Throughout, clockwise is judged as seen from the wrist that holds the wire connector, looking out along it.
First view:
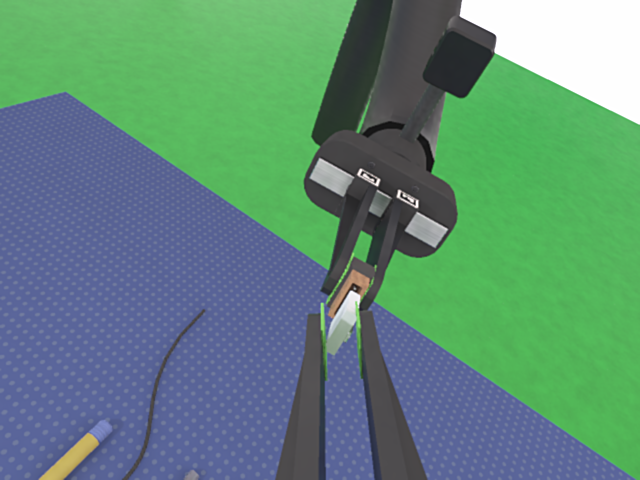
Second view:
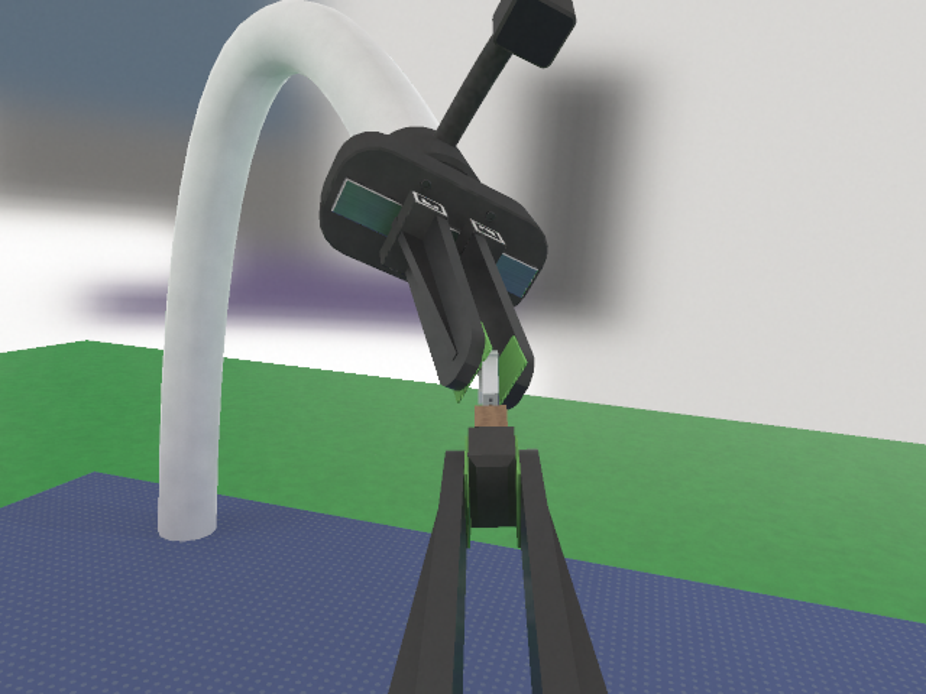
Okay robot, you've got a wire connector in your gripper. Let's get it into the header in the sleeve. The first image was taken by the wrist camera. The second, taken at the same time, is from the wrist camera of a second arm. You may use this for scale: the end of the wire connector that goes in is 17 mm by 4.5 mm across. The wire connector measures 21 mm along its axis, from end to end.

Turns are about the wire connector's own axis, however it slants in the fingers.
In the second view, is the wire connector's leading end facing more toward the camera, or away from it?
toward
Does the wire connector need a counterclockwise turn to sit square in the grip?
yes
